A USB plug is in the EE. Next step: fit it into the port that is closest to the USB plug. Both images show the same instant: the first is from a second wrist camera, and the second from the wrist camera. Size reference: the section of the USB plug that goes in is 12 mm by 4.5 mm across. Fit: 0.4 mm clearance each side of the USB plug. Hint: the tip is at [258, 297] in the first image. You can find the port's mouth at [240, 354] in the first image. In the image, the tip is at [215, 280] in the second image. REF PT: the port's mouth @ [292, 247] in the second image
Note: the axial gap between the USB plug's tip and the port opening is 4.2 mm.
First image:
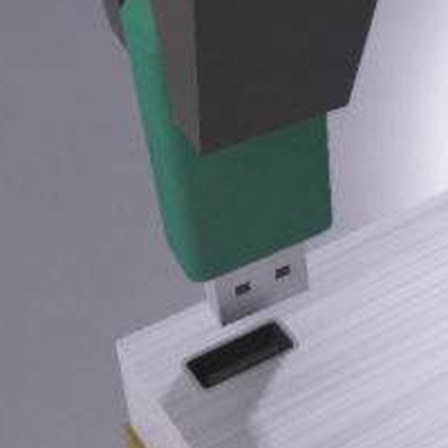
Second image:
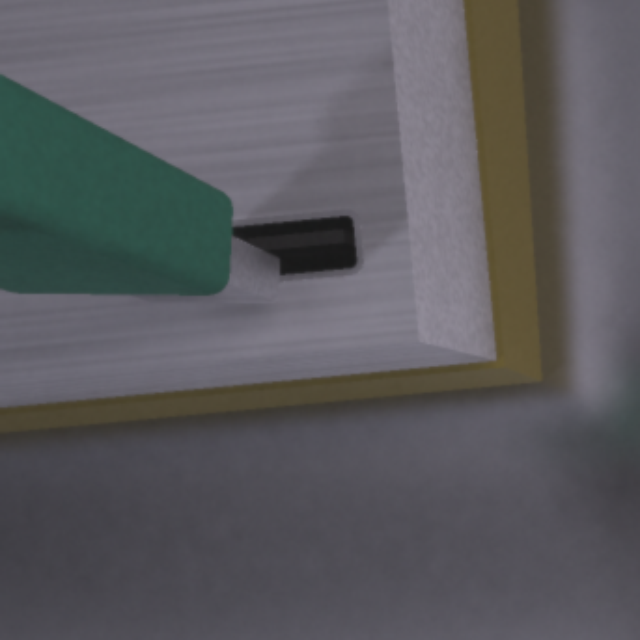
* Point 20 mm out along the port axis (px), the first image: [229, 236]
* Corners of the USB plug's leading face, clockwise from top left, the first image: [206, 303], [293, 266], [309, 290], [221, 329]
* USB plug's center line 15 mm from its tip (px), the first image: [248, 216]
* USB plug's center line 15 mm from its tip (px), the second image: [94, 232]
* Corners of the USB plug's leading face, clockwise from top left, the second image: [151, 256], [282, 257], [279, 304], [149, 302]
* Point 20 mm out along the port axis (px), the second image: [129, 193]
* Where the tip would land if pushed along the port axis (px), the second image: [246, 288]
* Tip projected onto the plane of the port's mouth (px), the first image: [260, 320]
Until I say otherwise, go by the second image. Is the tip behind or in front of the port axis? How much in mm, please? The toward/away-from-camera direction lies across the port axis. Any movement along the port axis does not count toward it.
3 mm behind
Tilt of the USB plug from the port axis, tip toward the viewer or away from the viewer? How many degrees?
2° away
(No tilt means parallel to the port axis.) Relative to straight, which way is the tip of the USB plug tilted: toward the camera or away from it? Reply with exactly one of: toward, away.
away
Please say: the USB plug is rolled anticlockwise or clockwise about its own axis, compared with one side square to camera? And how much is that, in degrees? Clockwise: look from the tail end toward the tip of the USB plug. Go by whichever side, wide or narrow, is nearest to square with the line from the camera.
22° anticlockwise
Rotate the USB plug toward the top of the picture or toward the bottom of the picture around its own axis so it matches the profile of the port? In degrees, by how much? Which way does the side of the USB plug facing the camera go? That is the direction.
5° up
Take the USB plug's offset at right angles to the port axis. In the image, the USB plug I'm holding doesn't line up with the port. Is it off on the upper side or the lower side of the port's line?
lower
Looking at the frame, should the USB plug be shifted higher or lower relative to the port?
Higher
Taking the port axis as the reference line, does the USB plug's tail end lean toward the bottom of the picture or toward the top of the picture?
Up
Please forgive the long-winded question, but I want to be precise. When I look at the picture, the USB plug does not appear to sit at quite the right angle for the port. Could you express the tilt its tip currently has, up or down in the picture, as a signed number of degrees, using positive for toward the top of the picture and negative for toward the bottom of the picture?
-5°
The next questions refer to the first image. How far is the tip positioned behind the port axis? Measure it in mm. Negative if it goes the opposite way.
5
